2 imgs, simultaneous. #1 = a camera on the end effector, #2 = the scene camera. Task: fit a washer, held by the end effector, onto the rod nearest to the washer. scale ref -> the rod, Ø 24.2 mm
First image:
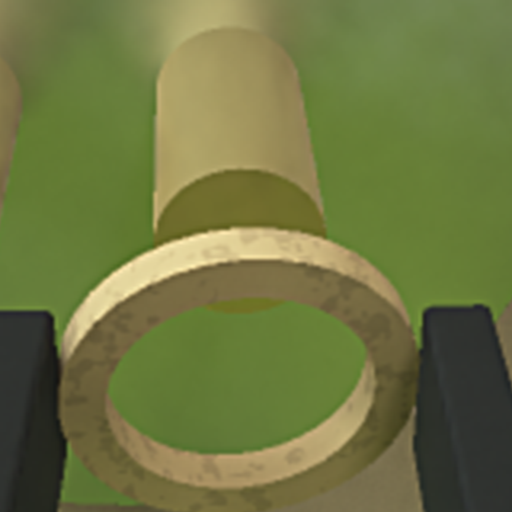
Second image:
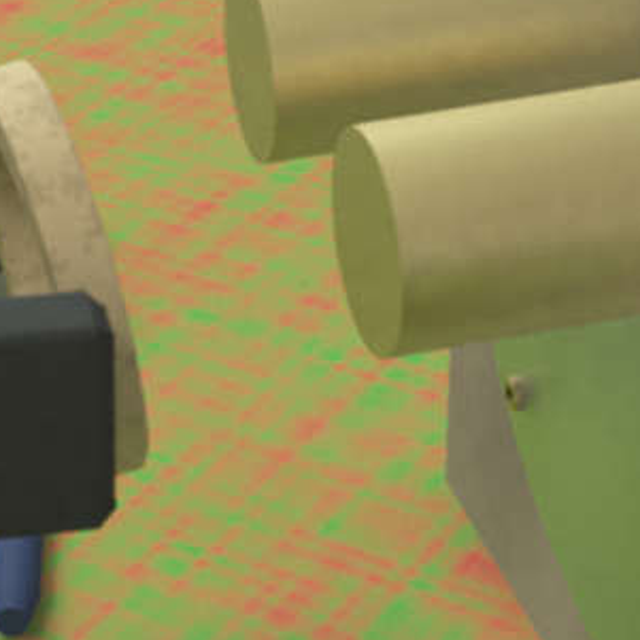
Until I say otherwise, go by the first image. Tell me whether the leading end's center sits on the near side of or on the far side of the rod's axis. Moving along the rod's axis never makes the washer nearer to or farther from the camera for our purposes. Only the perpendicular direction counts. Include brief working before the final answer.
The first image: leading end at (236, 366), rod at (240, 243)
The second image: leading end at (80, 266), rod at (365, 243)
Let g be the gap along the axis, d the offset away from the first image's camera, and s the offset to the right in the first image
s ≈ -1.7 mm
In the first image it looks 14.7 mm out along the axis: 0.55 g + 0.83 d + 0.01 s = 14.7
In the second image it looks 28.4 mm out along the axis: 0.97 g + 0.12 d - 0.23 s = 28.4
Solving: g = 29.1 mm, d = -1.5 mm
=> Near side
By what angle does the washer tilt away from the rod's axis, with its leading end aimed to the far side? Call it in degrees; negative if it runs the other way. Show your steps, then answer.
Leading end at (236, 366)
10 mm back along its center line: (246, 426)
If it were straight, that would be at (239, 420)
The difference has a component of 6.9 px to the far side
At about 6.54 px/mm, that's 6.9 / 6.54 = 1.1 mm
Its rear end leans asin(1.1 / 10) = 6° that way, so its leading end points to the near side
=> -6
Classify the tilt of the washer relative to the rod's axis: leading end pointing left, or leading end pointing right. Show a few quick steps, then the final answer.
Leading end at (236, 366)
10 mm back along its center line: (246, 426)
If it were straight, that would be at (239, 420)
The difference has a component of 6.0 px right
At about 8.74 px/mm, that's 6.0 / 8.74 = 0.7 mm
Its rear end leans asin(0.7 / 10) = 4° that way, so its leading end points left
=> Left
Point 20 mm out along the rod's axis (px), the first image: (247, 330)
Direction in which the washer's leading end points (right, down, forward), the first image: [-0.12, -0.58, 0.81]
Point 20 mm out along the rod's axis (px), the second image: (174, 275)
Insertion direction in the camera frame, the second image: [0.98, -0.17, 0.09]
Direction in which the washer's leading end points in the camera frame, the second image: [0.95, -0.29, 0.09]
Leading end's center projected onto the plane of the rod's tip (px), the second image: (360, 221)
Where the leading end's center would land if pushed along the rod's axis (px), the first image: (227, 233)
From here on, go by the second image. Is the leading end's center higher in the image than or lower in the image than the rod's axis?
Higher
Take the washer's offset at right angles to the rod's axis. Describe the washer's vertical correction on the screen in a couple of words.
Move it down
